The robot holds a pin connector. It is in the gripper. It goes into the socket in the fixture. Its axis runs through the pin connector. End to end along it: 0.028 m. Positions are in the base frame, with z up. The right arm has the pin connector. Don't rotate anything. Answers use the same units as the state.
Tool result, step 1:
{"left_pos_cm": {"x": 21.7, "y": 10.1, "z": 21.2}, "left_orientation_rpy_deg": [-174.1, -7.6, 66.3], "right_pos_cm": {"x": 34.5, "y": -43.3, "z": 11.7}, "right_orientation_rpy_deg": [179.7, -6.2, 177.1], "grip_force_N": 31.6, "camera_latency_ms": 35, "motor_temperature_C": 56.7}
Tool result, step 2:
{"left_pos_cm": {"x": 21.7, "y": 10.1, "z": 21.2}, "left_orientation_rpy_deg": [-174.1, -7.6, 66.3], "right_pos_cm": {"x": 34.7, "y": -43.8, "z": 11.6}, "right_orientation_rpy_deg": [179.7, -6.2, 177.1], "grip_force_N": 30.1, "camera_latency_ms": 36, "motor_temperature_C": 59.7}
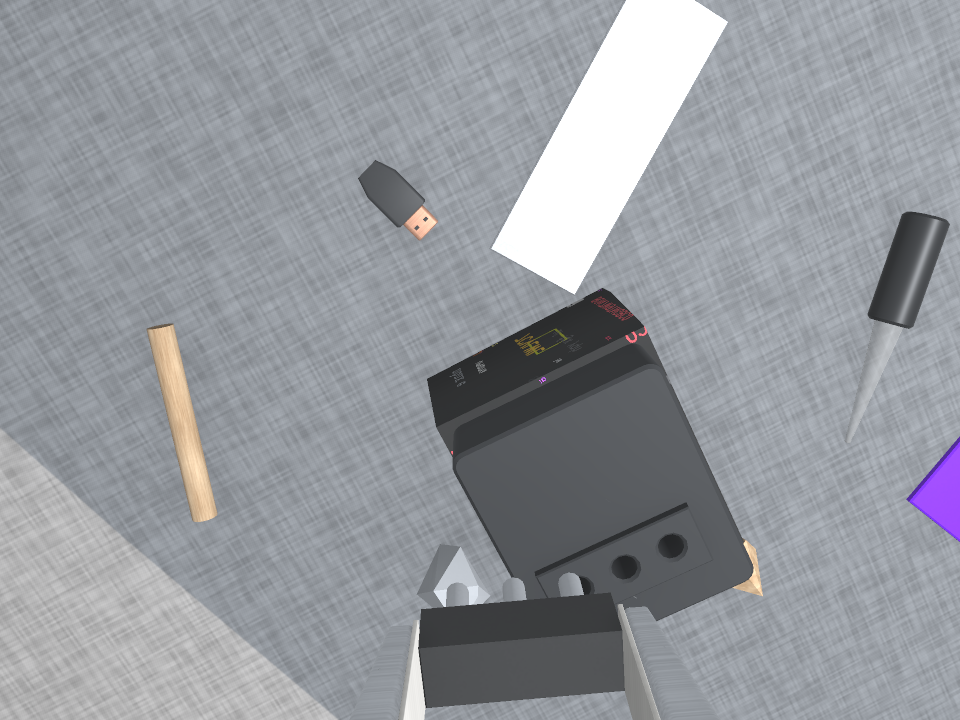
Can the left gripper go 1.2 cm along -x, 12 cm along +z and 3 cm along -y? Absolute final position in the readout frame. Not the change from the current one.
{"x": 20.5, "y": 7.1, "z": 33.2}
